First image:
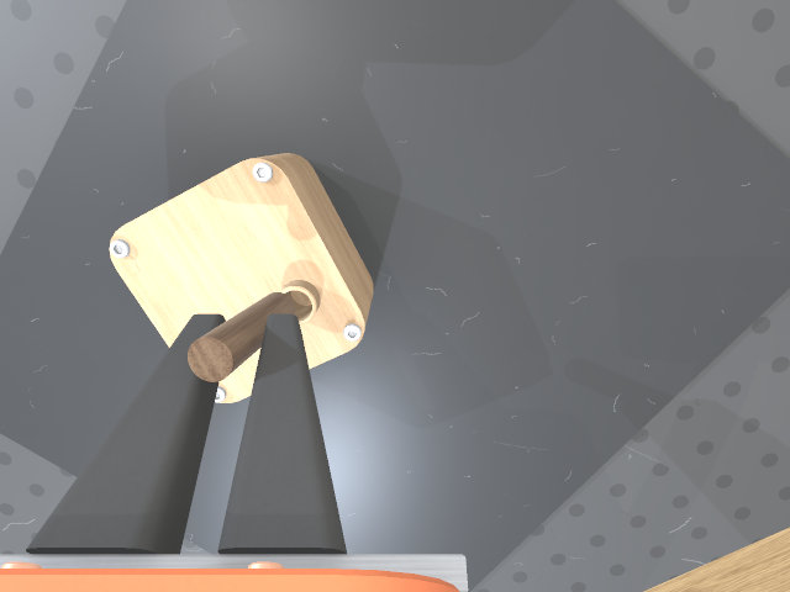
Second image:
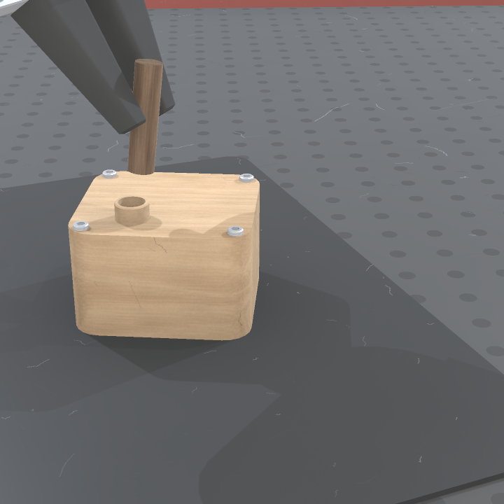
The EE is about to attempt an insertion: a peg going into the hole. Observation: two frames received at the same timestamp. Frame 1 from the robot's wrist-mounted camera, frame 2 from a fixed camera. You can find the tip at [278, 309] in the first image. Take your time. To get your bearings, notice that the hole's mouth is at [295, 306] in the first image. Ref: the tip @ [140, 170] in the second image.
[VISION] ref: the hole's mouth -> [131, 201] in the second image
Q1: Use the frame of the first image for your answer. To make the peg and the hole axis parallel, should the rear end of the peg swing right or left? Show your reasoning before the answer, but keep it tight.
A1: Tip at [278, 309]
30 mm back along its center line: [230, 345]
If it were straight, that would be at [244, 354]
The difference has a component of 13.5 px left
At about 4.54 px/mm, that's 13.5 / 4.54 = 3.0 mm
Its rear end leans asin(3.0 / 30) = 6° that way, so its tip points right
So: right
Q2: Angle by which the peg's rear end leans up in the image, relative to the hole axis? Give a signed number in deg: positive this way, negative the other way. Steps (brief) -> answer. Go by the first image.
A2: Tip at [278, 309]
30 mm back along its center line: [230, 345]
If it were straight, that would be at [244, 354]
The difference has a component of 9.1 px up in the image
At about 4.23 px/mm, that's 9.1 / 4.23 = 2.2 mm
Its rear end leans asin(2.2 / 30) = 4° that way, so its tip points down in the image
So: +4
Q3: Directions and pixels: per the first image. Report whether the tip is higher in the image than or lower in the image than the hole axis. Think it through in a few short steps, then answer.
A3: Tip at [278, 309], hole at [295, 306]
Gap along the axis ≈ 12.1 mm
Pushed straight in, it lands at [288, 295]
Its miss has a component of 10.6 px up in the image
Scale that way ≈ 3.17 px/mm
Offset = 10.6 / 3.17 = 3.3 mm
So: higher
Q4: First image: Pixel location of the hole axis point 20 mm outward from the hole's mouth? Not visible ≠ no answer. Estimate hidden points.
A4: [279, 331]
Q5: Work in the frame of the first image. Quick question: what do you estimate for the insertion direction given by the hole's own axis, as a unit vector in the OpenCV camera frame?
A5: [0.03, -0.31, 0.95]
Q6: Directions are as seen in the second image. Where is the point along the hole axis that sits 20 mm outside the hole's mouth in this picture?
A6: [128, 149]
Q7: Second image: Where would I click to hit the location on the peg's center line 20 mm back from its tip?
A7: [145, 116]
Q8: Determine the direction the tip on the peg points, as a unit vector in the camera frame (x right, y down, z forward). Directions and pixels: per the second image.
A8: [-0.12, 0.92, 0.38]
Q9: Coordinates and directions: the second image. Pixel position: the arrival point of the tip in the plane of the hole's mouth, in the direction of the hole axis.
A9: [142, 201]
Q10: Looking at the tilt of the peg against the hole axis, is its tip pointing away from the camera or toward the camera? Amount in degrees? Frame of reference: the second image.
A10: 2° toward
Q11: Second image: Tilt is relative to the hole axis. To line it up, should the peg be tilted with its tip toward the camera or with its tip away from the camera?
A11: Tilt it 2° with its tip away from the camera.
